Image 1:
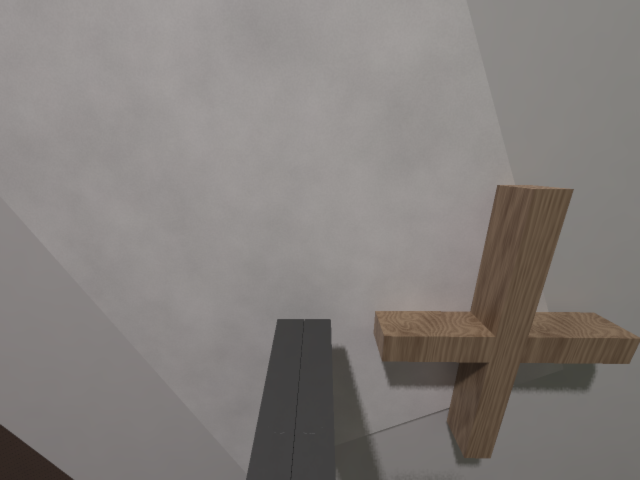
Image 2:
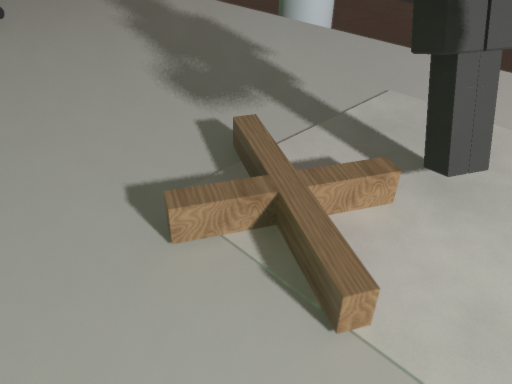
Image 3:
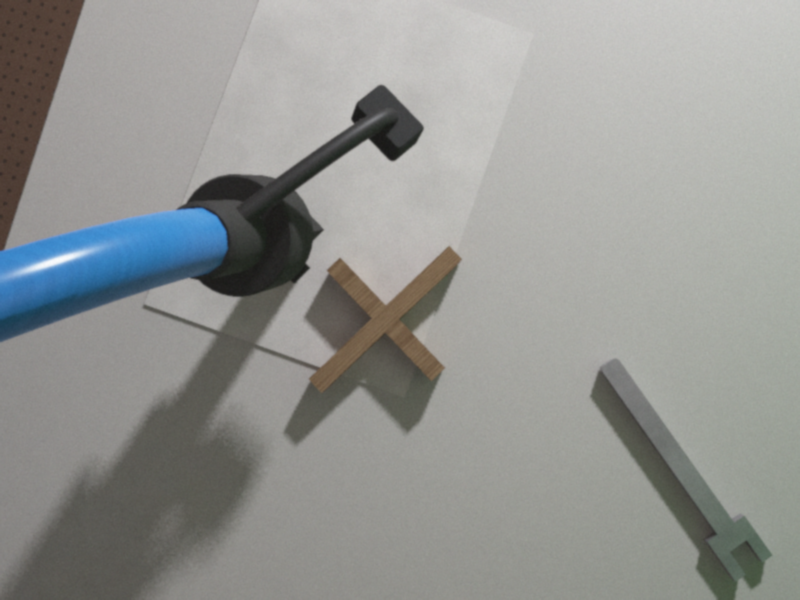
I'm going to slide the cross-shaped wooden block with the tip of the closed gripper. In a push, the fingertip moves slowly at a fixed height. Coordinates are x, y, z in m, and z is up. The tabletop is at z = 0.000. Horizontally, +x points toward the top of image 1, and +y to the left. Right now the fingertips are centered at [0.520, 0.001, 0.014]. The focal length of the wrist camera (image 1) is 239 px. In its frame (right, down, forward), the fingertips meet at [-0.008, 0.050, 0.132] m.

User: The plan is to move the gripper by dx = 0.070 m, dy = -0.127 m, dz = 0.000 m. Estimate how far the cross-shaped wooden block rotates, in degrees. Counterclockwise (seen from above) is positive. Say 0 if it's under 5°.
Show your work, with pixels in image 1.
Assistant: The push goes from [305, 330] to [579, 204].
In image 1, it goes mostly right.
The center of mass is at [493, 335]. Projected to the push's height, it's at [497, 339].
The push's line passes above the center of mass.
Pushing right, above the center of mass, turns it clockwise.
Answer: -40
